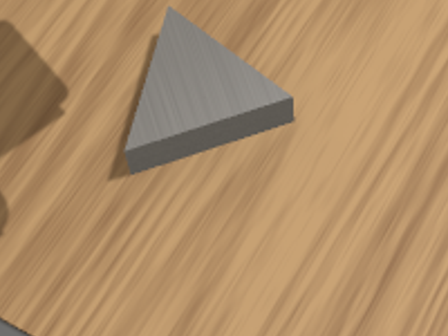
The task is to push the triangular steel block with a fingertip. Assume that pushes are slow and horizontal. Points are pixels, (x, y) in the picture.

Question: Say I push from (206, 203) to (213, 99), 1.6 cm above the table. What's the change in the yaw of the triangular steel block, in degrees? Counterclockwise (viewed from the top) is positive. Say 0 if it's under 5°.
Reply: 16
